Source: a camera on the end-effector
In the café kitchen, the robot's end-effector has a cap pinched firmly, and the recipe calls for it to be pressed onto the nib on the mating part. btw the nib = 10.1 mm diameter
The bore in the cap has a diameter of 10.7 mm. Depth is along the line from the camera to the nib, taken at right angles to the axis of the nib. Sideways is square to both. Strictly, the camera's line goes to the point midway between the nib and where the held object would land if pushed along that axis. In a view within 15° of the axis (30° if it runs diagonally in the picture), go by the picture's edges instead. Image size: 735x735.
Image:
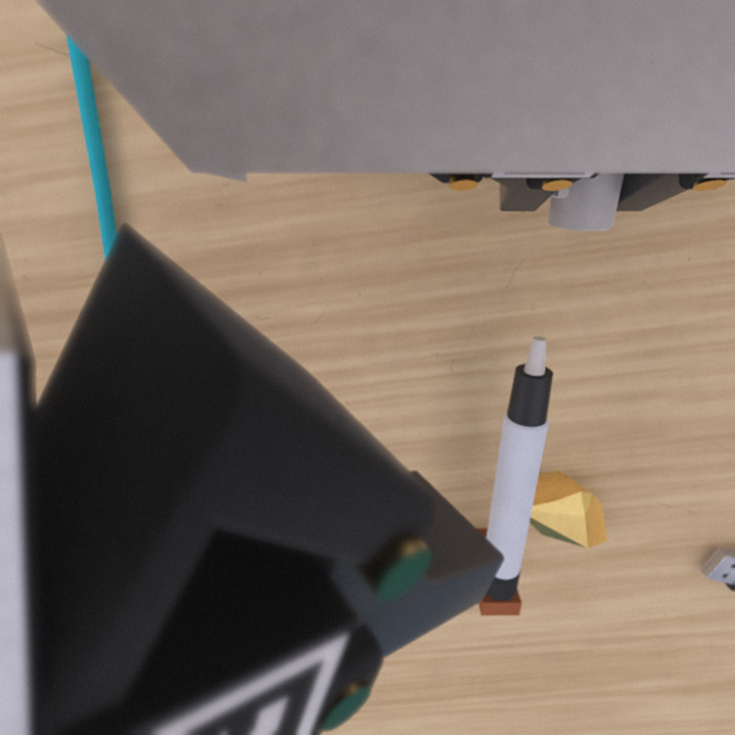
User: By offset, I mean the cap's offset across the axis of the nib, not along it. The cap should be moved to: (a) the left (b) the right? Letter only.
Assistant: a

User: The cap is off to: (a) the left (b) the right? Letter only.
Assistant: b

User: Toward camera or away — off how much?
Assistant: 5.0 mm toward the camera.

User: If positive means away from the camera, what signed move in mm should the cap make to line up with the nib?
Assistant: +5.0 mm

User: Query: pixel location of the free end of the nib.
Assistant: [539, 338]

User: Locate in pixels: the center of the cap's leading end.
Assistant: [579, 225]

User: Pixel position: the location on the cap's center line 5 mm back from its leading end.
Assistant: [583, 200]

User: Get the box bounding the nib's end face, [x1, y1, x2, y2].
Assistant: [533, 336, 546, 340]

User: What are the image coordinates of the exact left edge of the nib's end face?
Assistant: [533, 337]

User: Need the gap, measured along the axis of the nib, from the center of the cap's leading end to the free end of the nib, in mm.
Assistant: 27.8 mm

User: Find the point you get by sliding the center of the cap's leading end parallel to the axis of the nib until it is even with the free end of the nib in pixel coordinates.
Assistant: [556, 348]

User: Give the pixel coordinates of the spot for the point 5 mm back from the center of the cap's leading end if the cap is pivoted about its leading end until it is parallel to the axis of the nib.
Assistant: [583, 200]
